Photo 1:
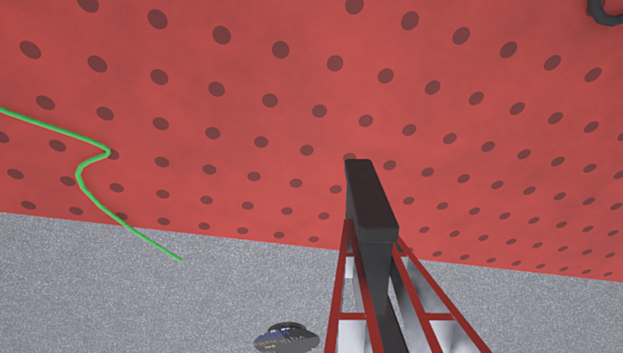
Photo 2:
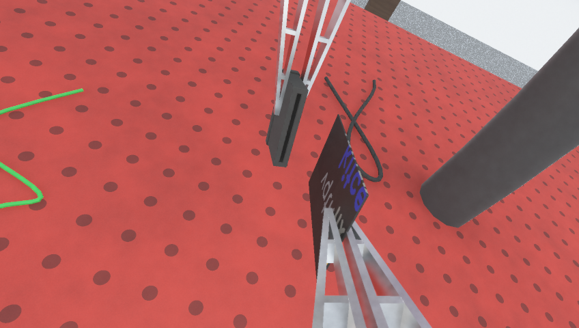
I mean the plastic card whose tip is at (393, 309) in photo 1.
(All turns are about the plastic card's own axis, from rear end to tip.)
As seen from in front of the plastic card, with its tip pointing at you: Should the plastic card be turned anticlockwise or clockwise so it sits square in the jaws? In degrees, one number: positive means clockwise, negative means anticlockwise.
+18
